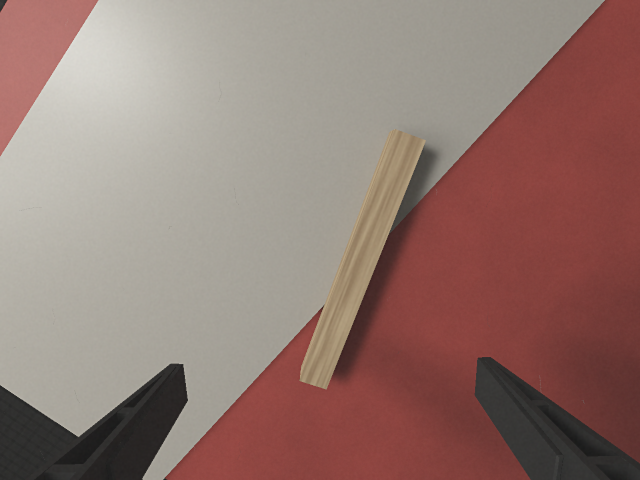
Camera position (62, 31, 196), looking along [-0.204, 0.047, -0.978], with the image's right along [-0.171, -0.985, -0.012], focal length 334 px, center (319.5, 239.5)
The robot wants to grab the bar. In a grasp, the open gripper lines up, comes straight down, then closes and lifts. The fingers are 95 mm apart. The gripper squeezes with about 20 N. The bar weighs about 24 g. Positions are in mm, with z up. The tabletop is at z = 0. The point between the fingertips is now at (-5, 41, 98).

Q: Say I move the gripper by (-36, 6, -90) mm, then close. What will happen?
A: It's held firmly, and lifts cleanly.

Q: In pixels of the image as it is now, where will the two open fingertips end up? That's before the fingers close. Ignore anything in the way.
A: (250, 342) and (404, 339)

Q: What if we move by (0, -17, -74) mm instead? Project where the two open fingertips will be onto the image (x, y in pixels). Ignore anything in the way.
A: (271, 292) and (447, 288)

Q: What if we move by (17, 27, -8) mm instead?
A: (107, 336) and (381, 330)

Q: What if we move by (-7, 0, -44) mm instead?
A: (228, 336) and (434, 332)

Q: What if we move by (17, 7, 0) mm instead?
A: (152, 338) and (450, 331)

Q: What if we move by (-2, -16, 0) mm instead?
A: (233, 381) and (524, 375)

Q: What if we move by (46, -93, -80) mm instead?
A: (396, 183) and (580, 177)
